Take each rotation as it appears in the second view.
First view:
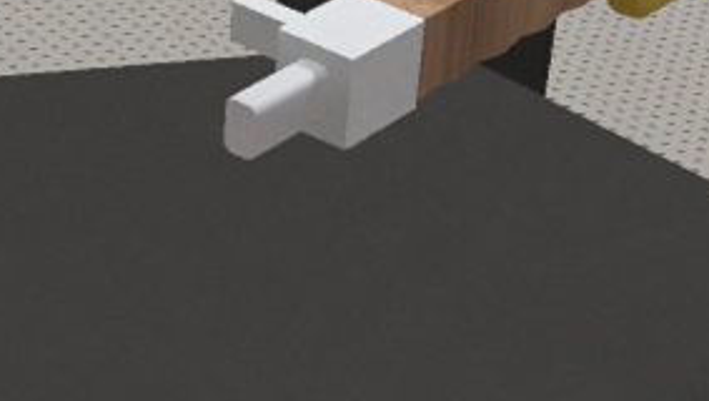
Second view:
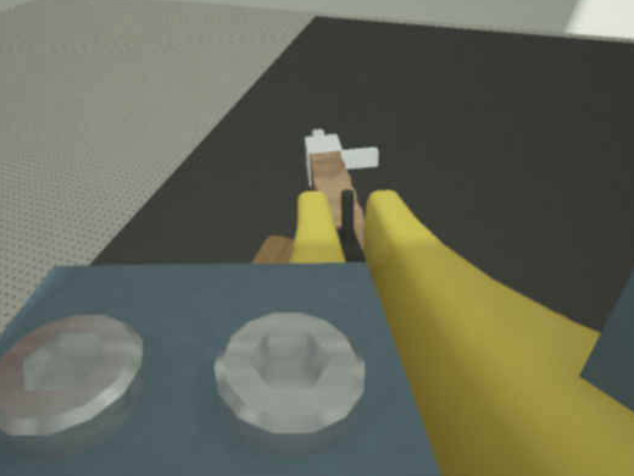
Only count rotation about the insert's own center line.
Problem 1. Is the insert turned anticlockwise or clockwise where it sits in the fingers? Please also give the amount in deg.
Anticlockwise, 5°
